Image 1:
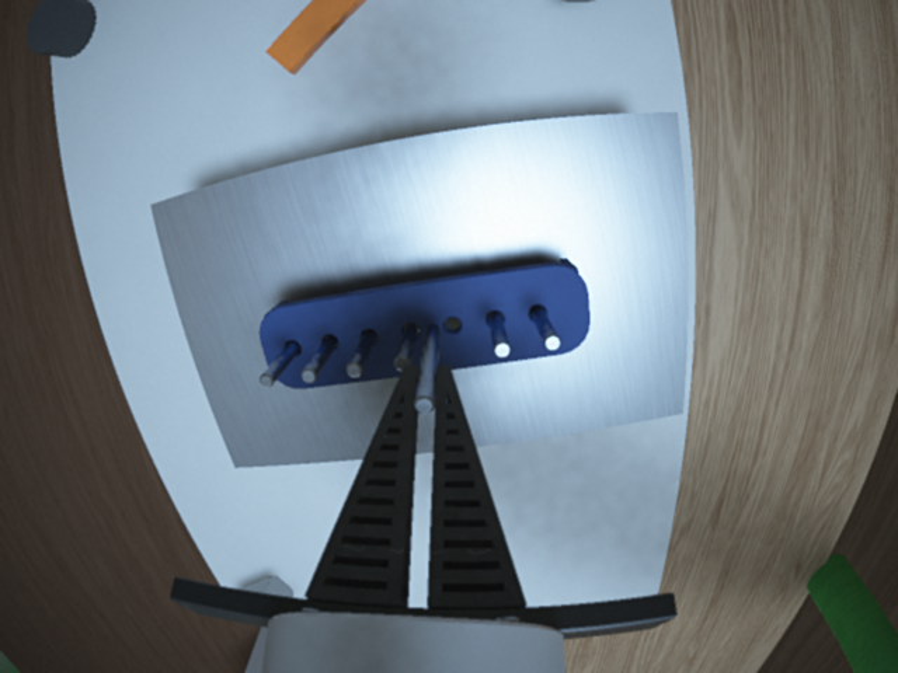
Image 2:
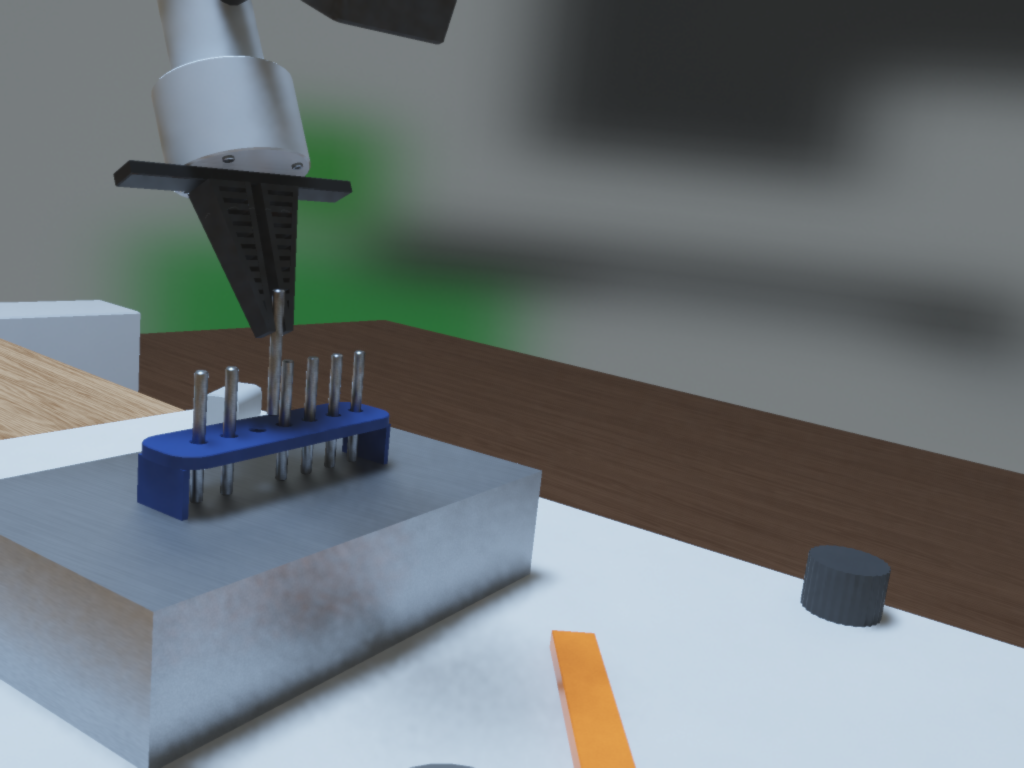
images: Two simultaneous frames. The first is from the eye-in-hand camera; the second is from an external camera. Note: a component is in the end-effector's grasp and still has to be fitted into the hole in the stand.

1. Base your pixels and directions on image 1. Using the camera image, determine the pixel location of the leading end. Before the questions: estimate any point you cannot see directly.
(433, 329)

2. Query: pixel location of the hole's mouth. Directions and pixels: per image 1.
(452, 325)

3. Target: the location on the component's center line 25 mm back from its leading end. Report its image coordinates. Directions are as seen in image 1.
(429, 357)

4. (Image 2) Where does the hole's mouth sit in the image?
(257, 429)

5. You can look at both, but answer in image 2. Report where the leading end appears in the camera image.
(272, 414)

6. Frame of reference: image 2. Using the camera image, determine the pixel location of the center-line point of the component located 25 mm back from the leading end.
(275, 358)

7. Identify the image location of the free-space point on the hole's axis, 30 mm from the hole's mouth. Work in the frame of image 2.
(261, 361)

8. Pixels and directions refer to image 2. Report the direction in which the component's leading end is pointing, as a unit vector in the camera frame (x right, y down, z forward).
[-0.10, 0.97, 0.21]

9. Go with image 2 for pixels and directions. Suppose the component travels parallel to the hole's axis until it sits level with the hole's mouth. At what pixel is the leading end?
(271, 428)

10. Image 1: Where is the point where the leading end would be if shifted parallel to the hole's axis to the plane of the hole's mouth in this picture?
(433, 324)

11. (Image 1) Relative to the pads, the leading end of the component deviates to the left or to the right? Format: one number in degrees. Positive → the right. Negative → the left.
-1

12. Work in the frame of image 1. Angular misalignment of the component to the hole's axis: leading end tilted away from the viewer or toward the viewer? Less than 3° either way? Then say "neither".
neither
